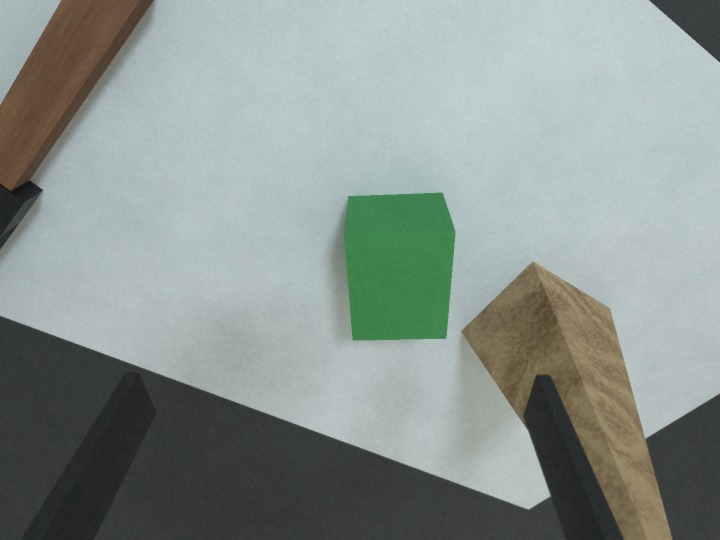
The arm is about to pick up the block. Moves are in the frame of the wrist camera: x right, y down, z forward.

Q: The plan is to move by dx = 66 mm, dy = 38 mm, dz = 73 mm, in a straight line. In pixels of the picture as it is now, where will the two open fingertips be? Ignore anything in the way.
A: (374, 428) and (611, 430)

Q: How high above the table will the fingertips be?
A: 60 mm

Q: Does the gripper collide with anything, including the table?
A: Yes

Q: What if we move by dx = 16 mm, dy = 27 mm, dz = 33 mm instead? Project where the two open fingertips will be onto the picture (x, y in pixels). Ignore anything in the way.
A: (237, 439) and (535, 443)

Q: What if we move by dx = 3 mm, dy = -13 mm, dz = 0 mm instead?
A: (161, 344) and (539, 345)

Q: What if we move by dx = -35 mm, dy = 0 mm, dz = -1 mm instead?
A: (23, 391) and (400, 394)

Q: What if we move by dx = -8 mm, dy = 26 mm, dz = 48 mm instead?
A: (189, 421) and (458, 424)

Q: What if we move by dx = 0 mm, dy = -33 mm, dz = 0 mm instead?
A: (149, 273) and (528, 273)

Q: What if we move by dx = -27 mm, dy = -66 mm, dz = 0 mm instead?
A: (55, 156) and (431, 153)

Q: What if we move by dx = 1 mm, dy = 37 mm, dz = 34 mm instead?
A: (199, 465) and (492, 469)
